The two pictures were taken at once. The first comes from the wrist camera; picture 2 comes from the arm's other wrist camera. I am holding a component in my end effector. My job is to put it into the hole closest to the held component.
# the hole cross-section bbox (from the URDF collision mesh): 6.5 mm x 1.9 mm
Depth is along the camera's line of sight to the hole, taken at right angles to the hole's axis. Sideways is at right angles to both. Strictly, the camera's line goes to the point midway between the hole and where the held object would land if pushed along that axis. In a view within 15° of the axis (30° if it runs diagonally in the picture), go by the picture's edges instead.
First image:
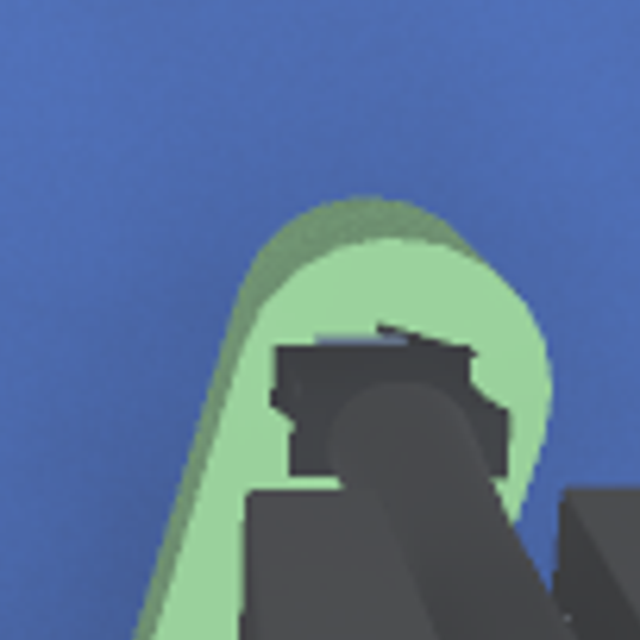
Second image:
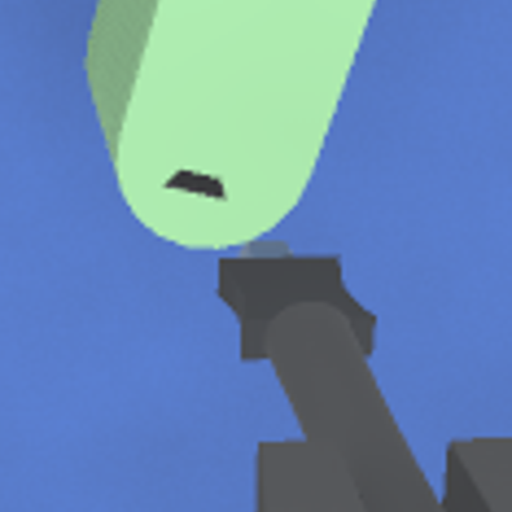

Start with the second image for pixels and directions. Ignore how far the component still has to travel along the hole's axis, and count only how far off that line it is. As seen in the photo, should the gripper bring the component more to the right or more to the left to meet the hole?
It should bring it more to the left.
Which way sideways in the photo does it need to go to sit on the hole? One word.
left
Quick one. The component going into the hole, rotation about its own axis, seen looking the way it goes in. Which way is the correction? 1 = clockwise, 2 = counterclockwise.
1
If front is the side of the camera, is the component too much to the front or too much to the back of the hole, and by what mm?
Too much to the back, 3.9 mm.
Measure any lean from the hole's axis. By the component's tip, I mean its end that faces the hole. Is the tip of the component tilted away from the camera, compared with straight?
Yes
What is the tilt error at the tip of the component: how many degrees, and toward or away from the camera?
6° away from the camera
